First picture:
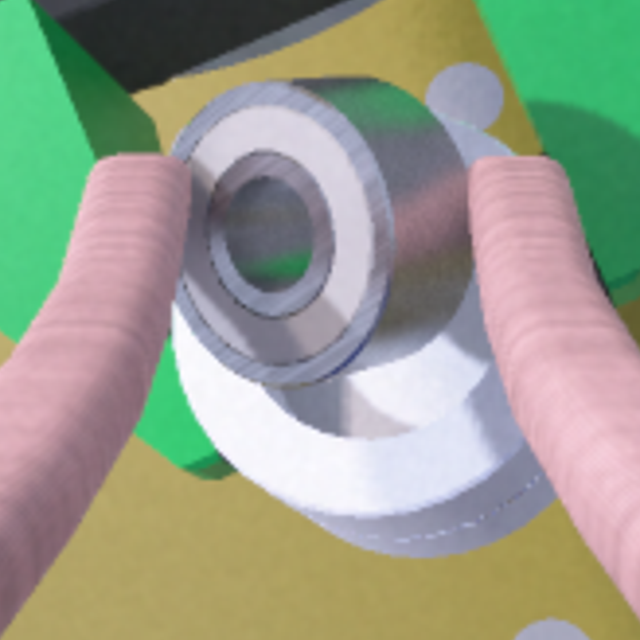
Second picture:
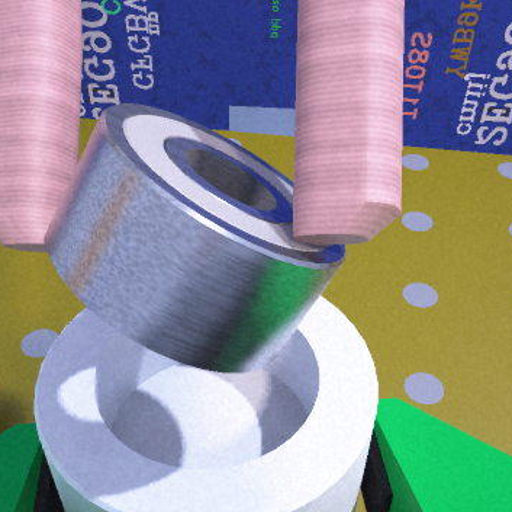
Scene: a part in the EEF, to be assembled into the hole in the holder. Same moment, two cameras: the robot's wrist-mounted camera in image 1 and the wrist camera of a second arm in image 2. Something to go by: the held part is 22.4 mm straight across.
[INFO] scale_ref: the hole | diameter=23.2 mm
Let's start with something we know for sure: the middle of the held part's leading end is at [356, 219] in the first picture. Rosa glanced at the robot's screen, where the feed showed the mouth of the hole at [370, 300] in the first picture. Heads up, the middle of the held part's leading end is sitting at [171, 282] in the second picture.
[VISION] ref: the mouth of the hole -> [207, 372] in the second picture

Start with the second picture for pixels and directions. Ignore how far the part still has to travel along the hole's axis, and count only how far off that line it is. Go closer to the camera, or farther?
Farther.

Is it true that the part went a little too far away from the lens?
No

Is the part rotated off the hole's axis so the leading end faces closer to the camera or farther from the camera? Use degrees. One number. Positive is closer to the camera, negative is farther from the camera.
11

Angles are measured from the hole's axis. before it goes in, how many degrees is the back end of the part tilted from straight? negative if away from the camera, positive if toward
-11°

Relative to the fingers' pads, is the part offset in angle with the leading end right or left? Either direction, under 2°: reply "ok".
left

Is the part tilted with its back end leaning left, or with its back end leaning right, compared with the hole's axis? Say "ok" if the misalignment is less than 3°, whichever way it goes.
right

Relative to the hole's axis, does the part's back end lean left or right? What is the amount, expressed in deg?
31° right

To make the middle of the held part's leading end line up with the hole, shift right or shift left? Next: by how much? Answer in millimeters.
2.8 mm right

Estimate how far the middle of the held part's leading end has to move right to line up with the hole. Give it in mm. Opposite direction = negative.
2.8
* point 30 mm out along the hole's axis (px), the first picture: [278, 185]
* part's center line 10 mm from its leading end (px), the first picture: [275, 233]
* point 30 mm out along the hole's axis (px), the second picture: [191, 101]
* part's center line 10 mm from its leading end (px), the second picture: [227, 187]
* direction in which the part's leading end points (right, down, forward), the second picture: [-0.50, 0.76, 0.42]
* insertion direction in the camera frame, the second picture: [-0.01, 0.72, 0.69]
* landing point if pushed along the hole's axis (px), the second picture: [181, 386]
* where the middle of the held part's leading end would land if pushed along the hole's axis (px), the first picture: [393, 269]

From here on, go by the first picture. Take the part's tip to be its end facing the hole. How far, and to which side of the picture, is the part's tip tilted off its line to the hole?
25° to the right

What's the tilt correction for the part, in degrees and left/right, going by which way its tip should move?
25° left
